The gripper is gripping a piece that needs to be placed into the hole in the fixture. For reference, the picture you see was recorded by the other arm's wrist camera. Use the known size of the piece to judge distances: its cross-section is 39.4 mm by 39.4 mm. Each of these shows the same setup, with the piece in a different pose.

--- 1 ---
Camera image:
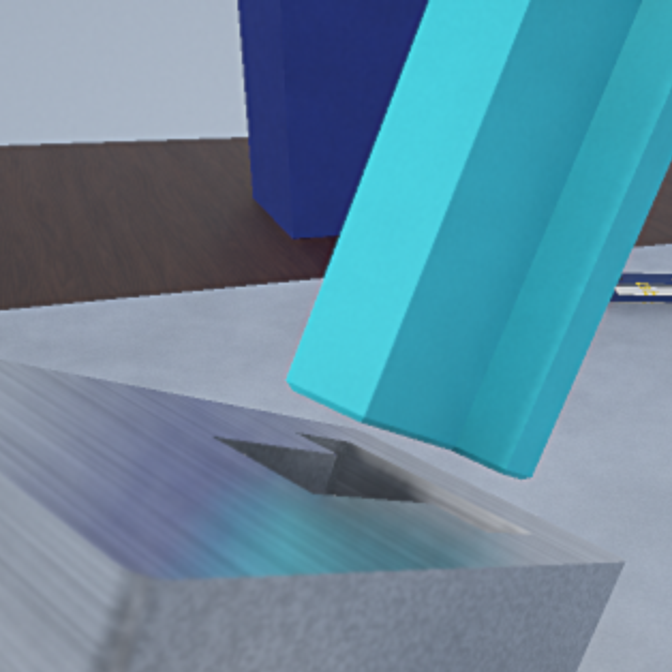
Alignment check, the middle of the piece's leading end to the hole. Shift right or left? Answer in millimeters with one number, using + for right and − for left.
-2
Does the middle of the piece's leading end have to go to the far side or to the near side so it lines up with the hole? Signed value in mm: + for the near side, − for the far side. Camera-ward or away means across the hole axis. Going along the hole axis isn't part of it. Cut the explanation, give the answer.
14
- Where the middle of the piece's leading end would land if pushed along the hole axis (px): [376, 466]

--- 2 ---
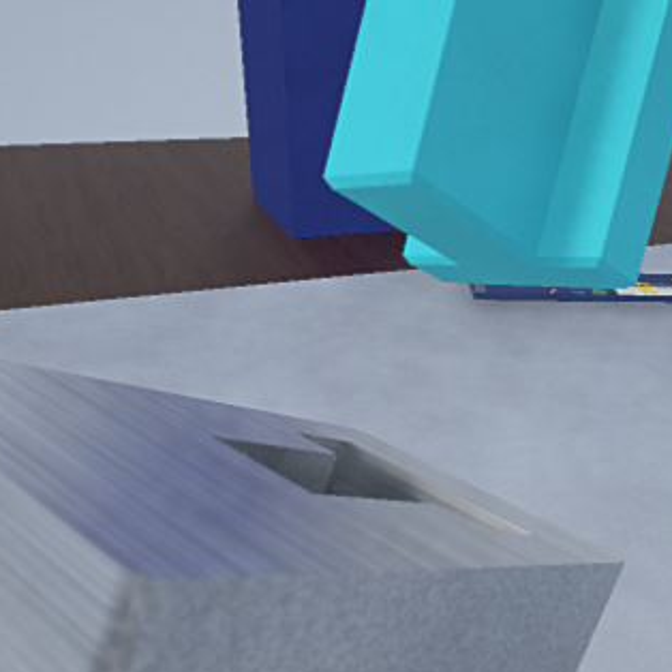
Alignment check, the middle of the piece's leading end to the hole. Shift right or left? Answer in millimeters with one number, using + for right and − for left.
-2
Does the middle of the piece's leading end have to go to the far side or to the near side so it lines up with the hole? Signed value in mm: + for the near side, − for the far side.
-1
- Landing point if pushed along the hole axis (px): [370, 481]

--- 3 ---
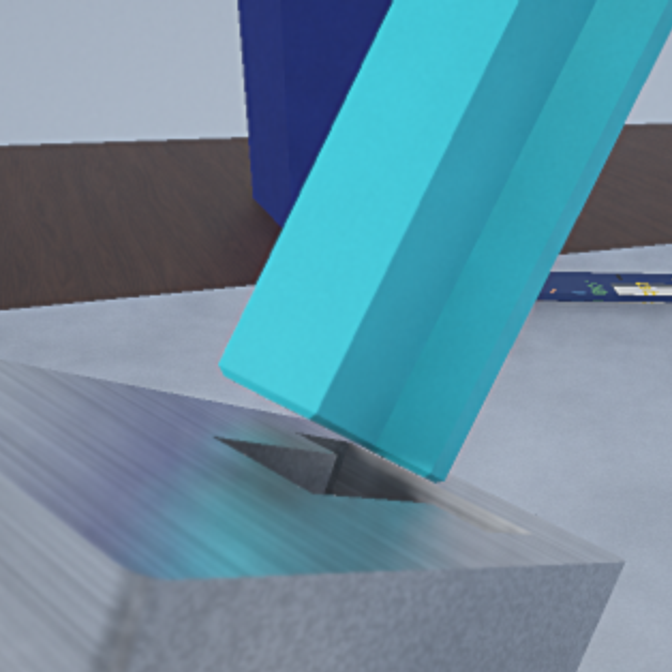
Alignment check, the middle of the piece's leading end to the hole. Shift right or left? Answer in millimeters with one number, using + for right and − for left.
10
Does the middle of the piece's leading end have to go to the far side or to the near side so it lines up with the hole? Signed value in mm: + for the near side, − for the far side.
8
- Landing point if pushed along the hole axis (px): [304, 447]

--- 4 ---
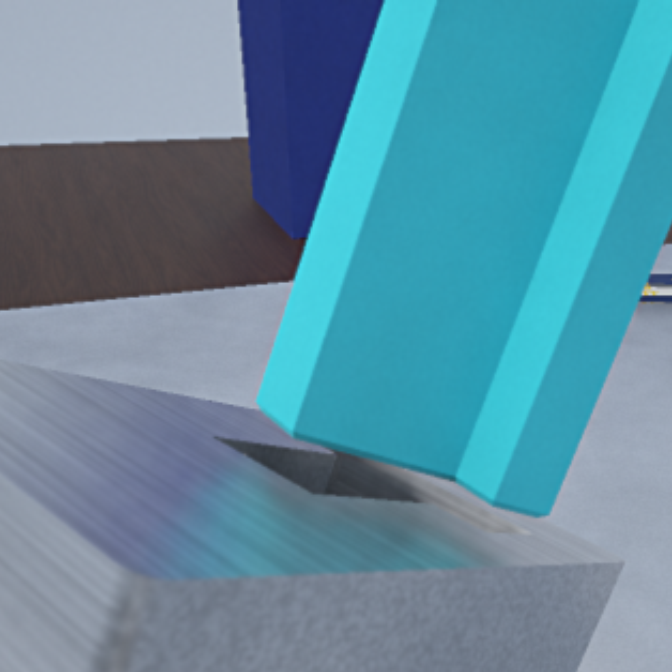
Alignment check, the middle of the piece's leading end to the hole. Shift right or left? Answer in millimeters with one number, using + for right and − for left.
-3
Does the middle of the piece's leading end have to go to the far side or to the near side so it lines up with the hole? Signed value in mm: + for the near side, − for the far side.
0
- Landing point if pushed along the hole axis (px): [374, 481]
